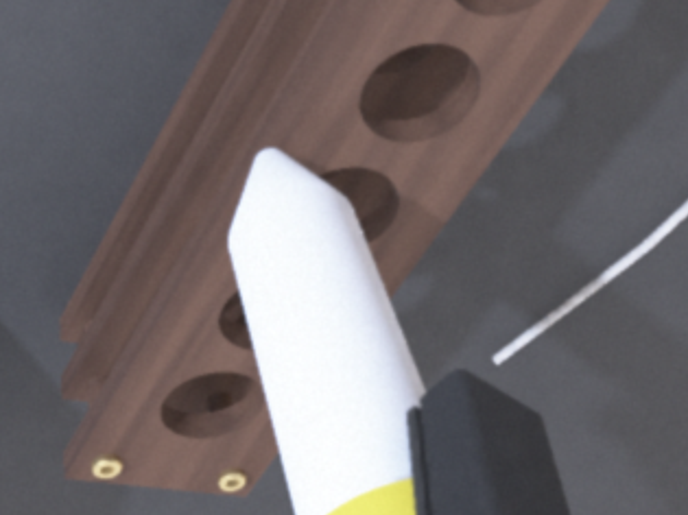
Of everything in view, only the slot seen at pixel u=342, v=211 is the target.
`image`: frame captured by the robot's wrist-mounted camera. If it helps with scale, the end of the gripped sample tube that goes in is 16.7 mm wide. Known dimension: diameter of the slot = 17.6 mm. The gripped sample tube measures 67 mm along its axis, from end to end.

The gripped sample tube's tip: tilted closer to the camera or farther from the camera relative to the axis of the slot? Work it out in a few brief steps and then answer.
Tip at (269, 160)
50 mm back along its center line: (367, 463)
If it were straight, that would be at (353, 478)
The difference has a component of 9.1 px closer to the camera
At about 5.31 px/mm, that's 9.1 / 5.31 = 1.7 mm
Its rear end leans asin(1.7 / 50) = 2° that way, so its tip points farther from the camera
So: farther
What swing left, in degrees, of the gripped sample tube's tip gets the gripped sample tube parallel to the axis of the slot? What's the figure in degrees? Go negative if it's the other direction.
-2
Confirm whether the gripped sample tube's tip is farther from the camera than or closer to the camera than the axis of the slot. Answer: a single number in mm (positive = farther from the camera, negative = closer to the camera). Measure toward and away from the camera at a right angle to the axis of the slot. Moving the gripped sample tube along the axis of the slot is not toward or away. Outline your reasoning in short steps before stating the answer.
Tip at (269, 160), slot at (342, 211)
Gap along the axis ≈ 0.3 mm
Pushed straight in, it lands at (269, 159)
Its miss has a component of 71.3 px closer to the camera
Scale that way ≈ 4.94 px/mm
Offset = 71.3 / 4.94 = 14.4 mm
So: -14.4
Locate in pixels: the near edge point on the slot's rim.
(331, 170)
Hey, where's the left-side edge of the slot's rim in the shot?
(286, 228)
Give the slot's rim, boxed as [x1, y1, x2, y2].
[284, 167, 399, 253]
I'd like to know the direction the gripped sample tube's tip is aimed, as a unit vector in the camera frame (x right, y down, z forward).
[-0.24, -0.55, 0.80]
